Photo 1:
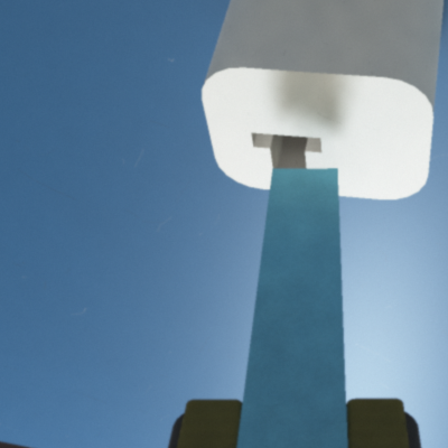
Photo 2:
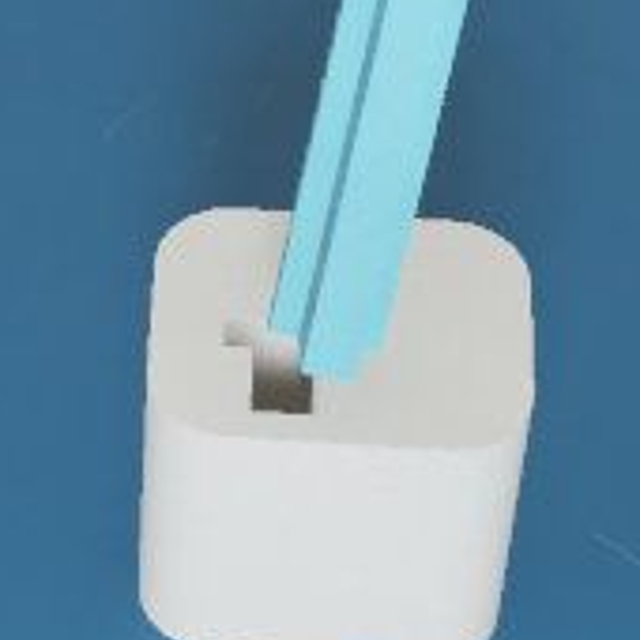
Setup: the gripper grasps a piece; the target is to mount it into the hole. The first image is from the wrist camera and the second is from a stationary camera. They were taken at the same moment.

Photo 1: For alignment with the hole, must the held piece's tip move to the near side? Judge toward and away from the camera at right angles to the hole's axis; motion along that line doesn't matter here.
yes
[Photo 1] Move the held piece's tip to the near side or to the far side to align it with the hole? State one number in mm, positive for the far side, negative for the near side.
-3.5
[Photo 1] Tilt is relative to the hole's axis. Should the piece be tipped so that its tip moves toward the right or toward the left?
Its tip should move toward the right.
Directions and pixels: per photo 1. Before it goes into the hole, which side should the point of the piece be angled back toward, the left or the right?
It should be angled back toward the right.
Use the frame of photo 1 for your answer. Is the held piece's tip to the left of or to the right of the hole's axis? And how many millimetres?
right, 6.5 mm
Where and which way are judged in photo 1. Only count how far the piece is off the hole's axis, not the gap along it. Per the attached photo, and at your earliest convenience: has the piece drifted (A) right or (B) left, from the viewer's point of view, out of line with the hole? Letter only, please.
A
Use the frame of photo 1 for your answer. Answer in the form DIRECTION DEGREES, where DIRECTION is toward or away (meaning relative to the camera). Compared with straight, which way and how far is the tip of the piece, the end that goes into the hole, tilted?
away 26.6
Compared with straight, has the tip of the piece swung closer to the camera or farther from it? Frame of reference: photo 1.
farther
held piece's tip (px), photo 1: (305, 197)
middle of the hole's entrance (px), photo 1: (288, 158)
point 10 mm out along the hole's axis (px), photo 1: (281, 188)
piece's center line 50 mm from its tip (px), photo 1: (301, 308)
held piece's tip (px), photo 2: (325, 354)
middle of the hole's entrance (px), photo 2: (283, 366)
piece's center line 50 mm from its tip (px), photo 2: (402, 31)
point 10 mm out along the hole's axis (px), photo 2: (287, 321)
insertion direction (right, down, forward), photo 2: [0.03, 0.69, 0.72]
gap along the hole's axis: 8.7 mm
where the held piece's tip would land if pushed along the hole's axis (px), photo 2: (322, 393)
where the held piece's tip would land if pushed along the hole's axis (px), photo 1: (310, 171)
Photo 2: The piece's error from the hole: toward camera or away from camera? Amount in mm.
Toward camera, 4.4 mm.
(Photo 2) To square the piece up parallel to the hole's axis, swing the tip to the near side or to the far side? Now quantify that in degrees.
far side, 25.8 degrees
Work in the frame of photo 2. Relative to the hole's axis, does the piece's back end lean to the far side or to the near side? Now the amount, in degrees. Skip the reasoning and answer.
far side, 25.8 degrees
